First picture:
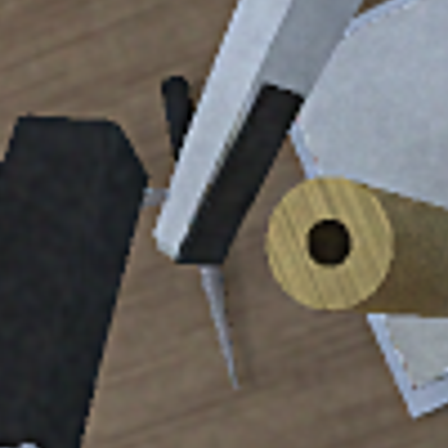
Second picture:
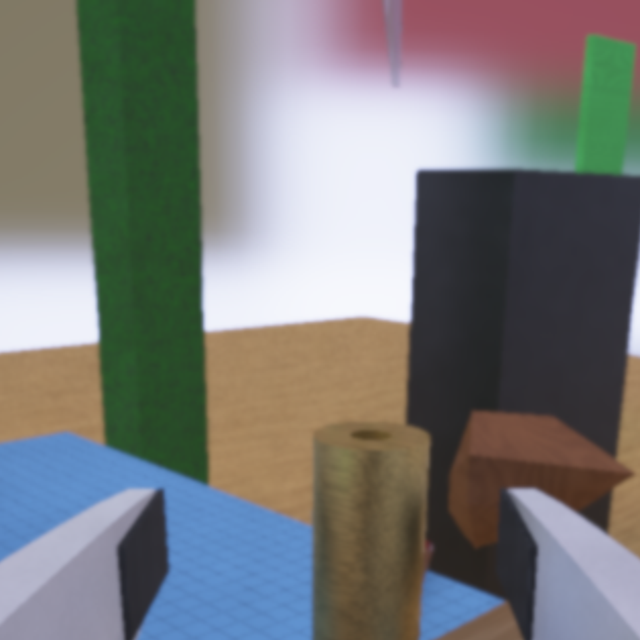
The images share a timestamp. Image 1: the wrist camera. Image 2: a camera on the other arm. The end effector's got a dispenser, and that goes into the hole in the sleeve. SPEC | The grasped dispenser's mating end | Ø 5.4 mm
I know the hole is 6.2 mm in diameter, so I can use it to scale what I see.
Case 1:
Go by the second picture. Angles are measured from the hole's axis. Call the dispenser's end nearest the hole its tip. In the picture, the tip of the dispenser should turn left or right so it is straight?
left
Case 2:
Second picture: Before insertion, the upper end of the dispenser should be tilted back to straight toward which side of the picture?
Right
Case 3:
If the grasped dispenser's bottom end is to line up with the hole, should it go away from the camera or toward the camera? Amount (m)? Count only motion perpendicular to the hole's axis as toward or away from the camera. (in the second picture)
away, 0.001 m
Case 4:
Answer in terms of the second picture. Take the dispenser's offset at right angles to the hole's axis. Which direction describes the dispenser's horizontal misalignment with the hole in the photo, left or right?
Right
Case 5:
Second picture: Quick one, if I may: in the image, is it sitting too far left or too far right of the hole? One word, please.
right
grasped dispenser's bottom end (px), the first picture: (165, 197)
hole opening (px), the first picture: (329, 243)
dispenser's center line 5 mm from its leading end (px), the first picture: (146, 197)
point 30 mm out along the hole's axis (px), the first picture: (239, 225)
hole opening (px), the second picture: (371, 435)
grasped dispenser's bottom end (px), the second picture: (396, 86)
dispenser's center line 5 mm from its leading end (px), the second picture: (394, 44)
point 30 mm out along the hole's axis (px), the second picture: (377, 220)
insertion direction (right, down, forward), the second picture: [-0.02, 0.95, 0.31]
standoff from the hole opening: 0.047 m
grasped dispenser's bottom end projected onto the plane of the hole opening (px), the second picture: (384, 436)
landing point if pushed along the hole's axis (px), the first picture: (319, 230)
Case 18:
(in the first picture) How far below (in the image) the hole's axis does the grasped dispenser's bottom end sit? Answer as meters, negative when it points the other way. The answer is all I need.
-0.001
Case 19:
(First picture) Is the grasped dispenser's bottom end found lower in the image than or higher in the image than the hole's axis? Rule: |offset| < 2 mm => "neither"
neither
